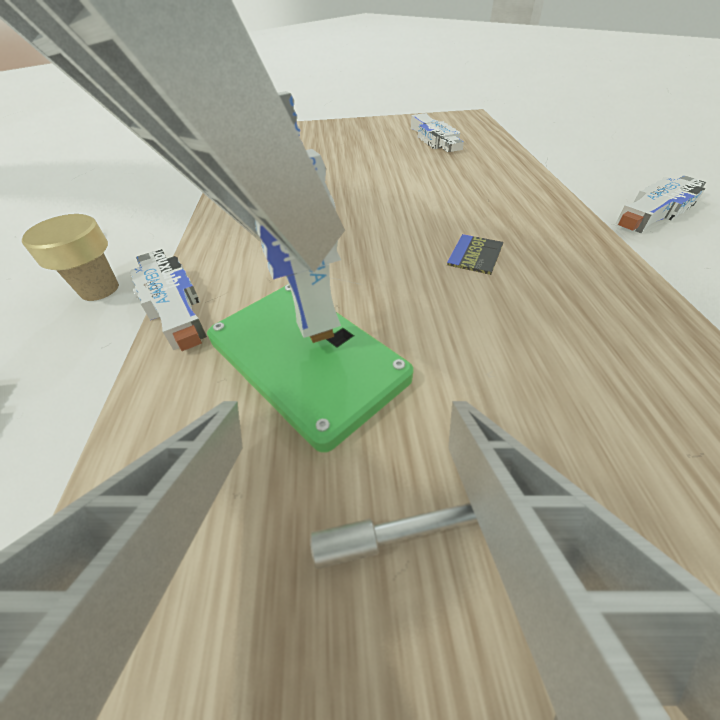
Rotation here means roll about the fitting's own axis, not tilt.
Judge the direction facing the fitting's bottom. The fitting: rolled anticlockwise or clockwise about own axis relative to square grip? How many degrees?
anticlockwise, 22.4°

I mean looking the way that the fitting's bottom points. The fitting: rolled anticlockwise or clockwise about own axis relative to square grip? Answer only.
clockwise
